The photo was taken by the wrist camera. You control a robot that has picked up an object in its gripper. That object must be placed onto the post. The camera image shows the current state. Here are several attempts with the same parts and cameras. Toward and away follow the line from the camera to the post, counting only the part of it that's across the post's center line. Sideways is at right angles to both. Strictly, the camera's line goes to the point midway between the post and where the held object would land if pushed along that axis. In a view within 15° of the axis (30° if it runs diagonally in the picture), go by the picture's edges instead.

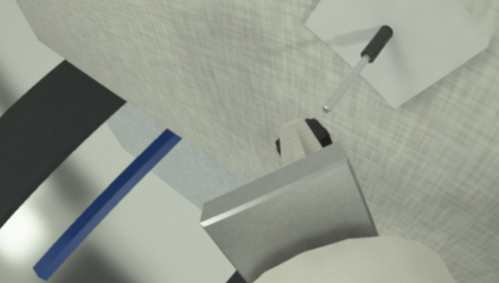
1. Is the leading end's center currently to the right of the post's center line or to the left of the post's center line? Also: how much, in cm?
right, 0.54 cm
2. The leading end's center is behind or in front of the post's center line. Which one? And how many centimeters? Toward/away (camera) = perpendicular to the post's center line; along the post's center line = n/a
in front, 0.86 cm
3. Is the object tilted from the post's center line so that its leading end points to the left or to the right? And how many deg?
right, 13°
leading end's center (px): [319, 134]

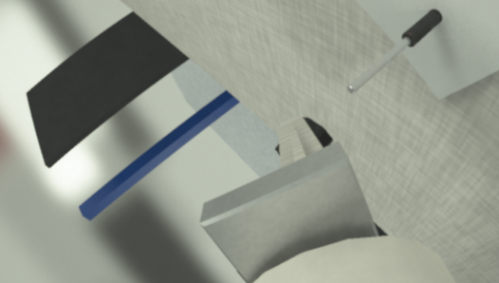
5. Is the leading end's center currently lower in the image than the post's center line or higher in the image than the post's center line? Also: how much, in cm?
lower, 0.42 cm
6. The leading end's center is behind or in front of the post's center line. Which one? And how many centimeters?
behind, 0.21 cm
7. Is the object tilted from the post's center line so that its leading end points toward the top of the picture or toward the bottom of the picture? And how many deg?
up, 12°
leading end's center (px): [316, 129]

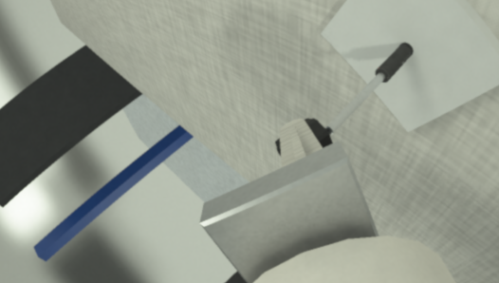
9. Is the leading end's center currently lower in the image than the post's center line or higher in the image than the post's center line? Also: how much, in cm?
higher, 0.21 cm
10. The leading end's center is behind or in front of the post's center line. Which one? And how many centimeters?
behind, 0.04 cm
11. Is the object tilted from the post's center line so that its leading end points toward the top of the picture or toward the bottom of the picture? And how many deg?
down, 7°
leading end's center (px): [319, 134]

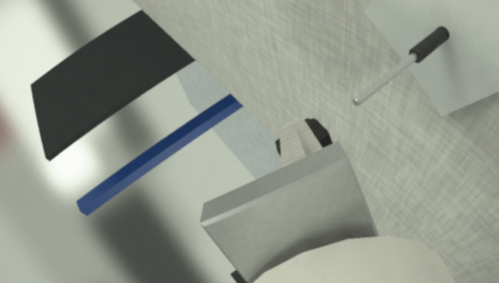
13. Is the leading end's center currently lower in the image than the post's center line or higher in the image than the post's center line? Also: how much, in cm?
lower, 0.17 cm
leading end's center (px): [319, 134]

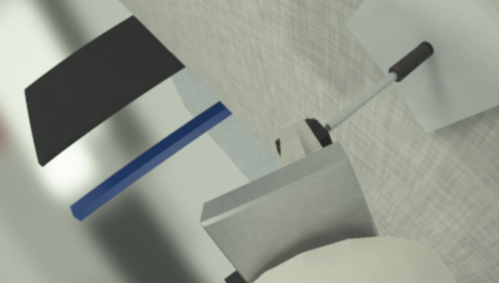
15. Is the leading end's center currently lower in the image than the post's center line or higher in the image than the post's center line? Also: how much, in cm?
0.00 cm
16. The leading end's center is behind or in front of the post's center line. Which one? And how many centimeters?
0.00 cm
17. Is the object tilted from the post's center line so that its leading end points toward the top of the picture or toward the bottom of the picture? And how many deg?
0°
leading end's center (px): [319, 134]

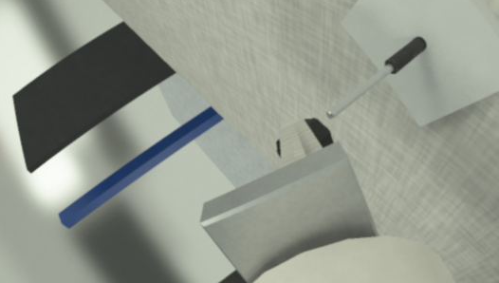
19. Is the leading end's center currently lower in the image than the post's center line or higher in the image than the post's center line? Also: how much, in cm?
lower, 0.46 cm
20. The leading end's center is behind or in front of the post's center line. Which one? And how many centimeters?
in front, 0.16 cm
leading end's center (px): [318, 134]

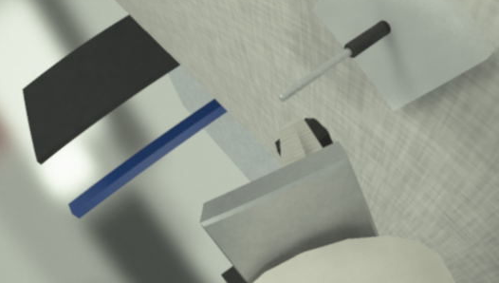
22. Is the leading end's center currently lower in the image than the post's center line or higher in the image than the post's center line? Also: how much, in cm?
lower, 2.78 cm
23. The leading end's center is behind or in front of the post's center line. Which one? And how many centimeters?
in front, 1.75 cm
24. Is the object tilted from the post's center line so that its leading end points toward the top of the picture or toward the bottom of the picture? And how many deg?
up, 1°
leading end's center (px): [319, 133]

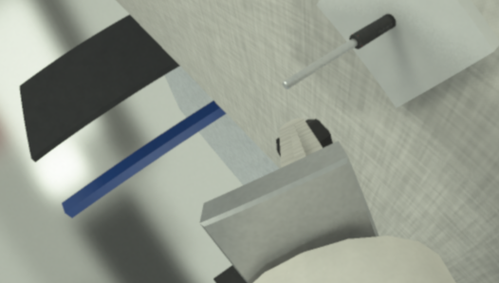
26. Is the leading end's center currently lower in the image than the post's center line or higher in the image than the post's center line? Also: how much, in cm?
lower, 3.31 cm
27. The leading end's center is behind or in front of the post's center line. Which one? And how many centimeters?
in front, 1.01 cm
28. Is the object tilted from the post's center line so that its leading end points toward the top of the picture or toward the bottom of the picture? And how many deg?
down, 3°
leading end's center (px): [320, 135]
